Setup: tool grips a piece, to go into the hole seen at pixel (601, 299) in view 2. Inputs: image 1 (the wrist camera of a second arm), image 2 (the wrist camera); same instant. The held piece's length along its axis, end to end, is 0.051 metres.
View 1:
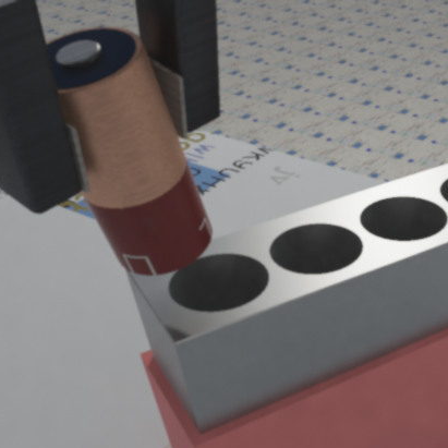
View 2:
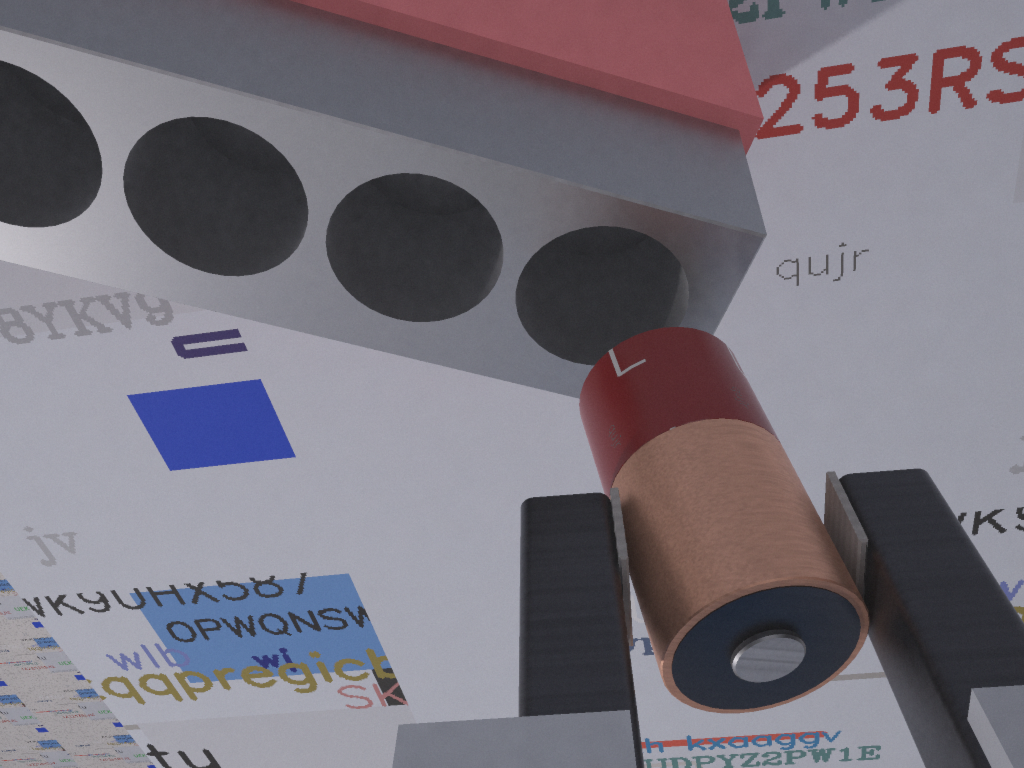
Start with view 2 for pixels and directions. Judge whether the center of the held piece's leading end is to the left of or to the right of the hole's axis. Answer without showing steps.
right
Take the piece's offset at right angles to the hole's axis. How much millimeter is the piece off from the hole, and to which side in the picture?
8.0 mm to the right
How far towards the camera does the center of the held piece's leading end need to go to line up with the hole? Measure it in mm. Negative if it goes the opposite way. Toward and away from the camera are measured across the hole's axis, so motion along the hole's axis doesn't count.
8.7
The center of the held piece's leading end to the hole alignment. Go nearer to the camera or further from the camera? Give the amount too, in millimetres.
8.7 mm nearer
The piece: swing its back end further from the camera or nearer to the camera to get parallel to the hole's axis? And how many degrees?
1 degree further
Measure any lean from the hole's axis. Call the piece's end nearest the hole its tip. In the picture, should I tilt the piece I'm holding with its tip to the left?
No
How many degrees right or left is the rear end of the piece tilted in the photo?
11° right.
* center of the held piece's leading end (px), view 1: (165, 241)
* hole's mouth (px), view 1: (219, 281)
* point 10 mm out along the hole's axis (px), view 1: (212, 250)
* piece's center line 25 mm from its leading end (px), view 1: (127, 161)
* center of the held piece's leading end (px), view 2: (659, 392)
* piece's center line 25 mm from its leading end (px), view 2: (705, 504)
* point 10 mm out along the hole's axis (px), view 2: (603, 337)
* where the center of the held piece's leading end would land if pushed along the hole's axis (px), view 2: (653, 337)
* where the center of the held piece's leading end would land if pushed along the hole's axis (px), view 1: (176, 285)
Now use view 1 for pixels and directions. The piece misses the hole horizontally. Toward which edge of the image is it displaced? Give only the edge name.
left
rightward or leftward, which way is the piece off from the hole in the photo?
leftward
